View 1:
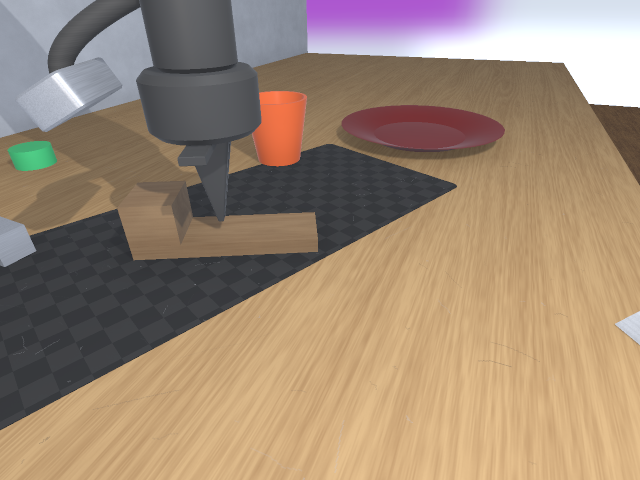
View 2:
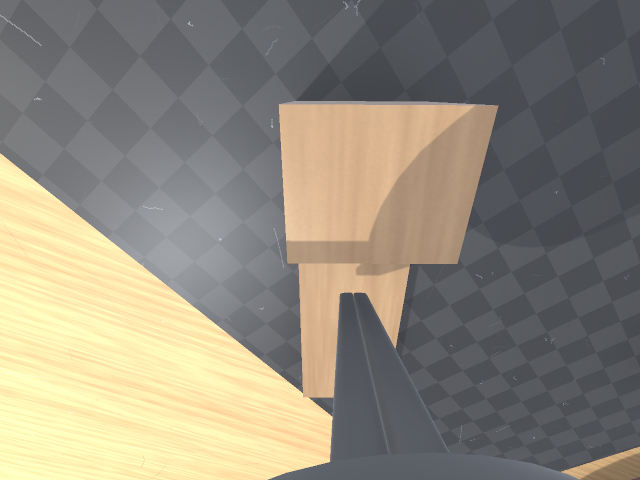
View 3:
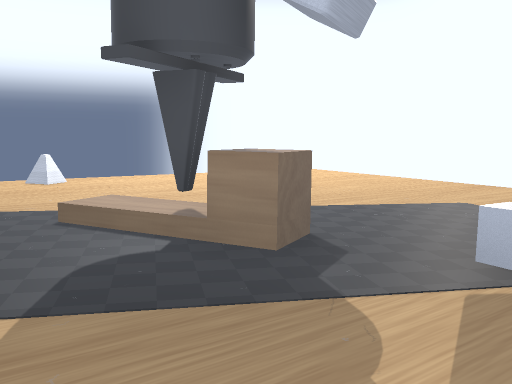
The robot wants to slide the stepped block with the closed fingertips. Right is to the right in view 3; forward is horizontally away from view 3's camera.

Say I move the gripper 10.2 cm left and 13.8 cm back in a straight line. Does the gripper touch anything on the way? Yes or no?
Yes
